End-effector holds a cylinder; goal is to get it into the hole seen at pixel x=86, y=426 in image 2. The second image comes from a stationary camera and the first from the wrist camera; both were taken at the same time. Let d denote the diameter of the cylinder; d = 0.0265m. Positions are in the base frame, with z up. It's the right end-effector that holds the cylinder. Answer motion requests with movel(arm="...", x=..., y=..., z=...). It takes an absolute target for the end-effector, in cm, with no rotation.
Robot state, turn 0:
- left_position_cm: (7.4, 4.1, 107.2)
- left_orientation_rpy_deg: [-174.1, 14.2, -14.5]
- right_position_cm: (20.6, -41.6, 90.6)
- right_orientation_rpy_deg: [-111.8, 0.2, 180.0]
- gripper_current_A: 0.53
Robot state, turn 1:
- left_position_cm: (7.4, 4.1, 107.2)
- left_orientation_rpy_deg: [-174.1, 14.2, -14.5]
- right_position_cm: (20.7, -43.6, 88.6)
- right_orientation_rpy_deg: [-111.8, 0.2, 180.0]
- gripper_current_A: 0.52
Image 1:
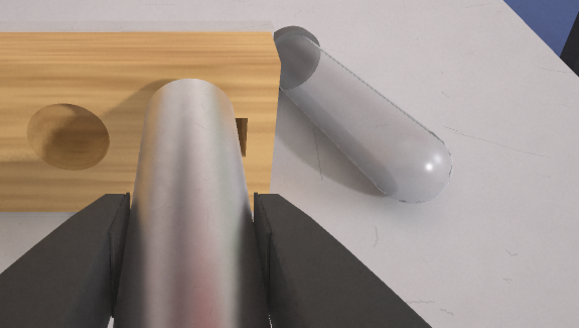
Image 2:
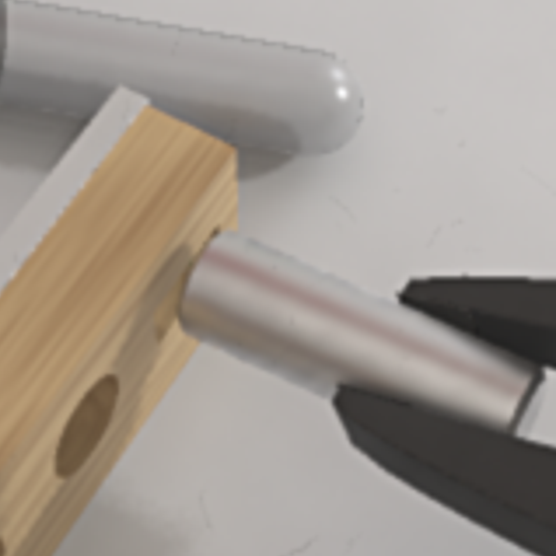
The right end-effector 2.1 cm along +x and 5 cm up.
movel(arm="right", x=22.8, y=-43.6, z=93.6)
